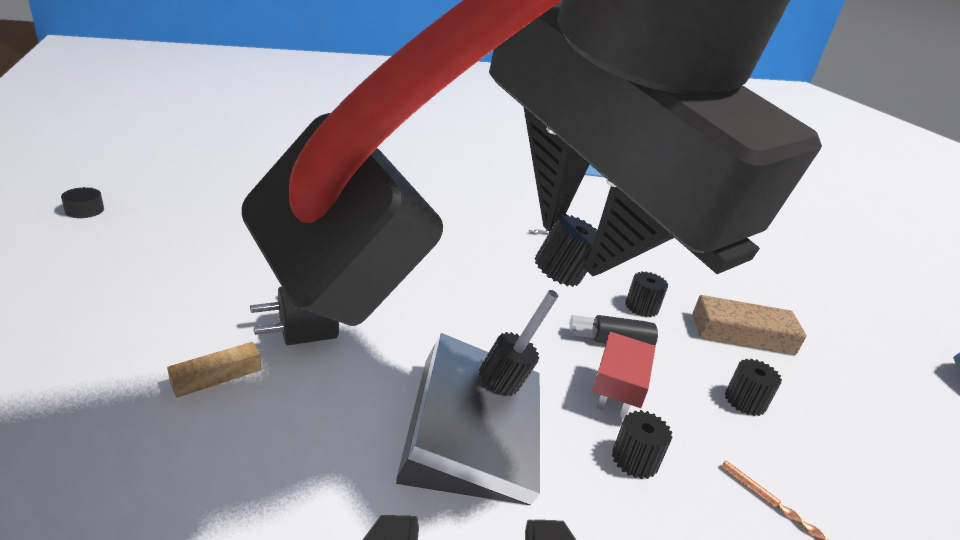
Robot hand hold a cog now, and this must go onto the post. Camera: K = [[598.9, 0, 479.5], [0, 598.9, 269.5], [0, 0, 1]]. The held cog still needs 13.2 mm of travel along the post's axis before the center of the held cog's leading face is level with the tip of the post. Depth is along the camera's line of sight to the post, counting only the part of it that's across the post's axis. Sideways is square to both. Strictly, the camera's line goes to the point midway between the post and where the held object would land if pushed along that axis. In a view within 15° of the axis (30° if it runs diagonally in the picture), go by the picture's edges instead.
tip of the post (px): [553, 293]
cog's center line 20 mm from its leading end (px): [580, 233]
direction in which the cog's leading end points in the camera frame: [-0.41, 0.76, 0.50]
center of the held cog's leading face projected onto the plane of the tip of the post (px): [543, 292]
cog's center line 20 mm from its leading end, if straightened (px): [580, 233]
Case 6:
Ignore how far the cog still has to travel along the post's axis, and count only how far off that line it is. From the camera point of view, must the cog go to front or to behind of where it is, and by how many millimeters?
To behind, 3.8 mm
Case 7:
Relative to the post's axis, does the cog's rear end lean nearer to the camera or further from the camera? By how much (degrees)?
0.0°
